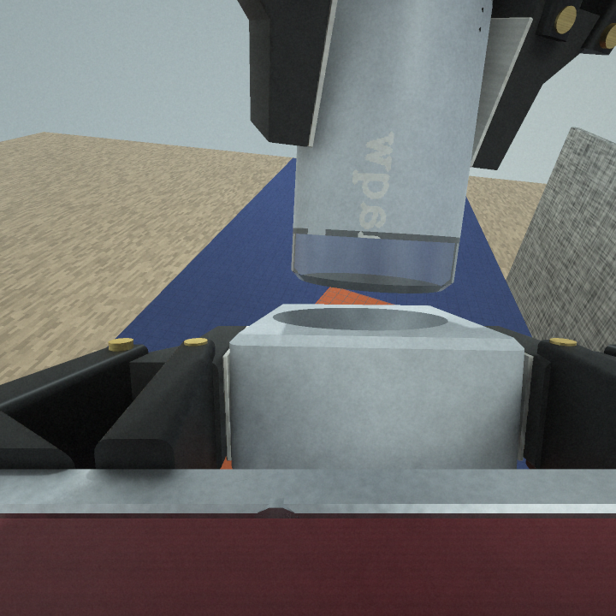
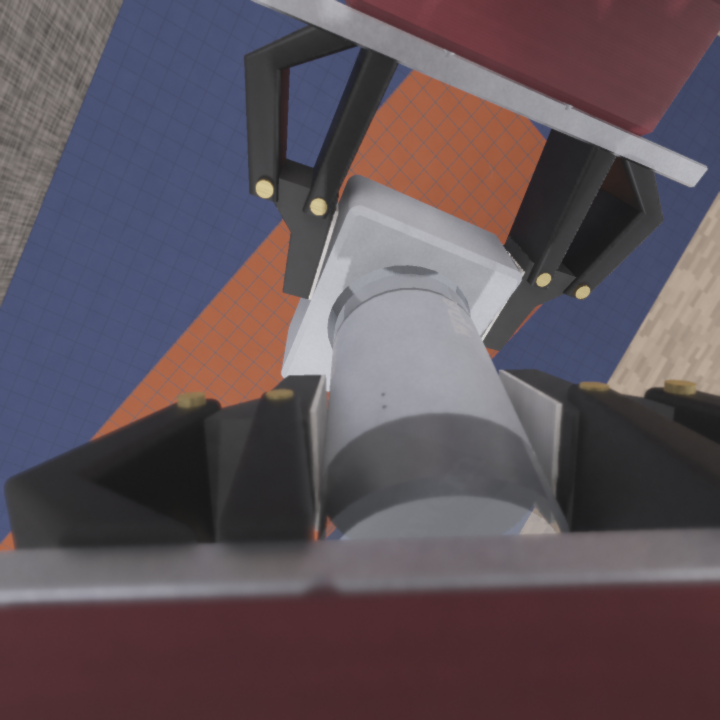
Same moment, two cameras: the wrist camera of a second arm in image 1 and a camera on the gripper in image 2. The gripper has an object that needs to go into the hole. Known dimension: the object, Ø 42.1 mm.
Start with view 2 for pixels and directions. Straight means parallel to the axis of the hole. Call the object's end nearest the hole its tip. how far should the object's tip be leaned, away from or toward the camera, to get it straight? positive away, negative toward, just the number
-6°
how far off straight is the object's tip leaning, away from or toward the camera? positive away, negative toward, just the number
+6°
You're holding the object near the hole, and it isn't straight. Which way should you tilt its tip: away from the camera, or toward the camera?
toward
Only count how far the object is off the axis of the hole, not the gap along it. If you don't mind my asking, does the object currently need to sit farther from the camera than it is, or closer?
farther
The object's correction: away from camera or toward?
Away from the camera.
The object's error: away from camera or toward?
Toward the camera.
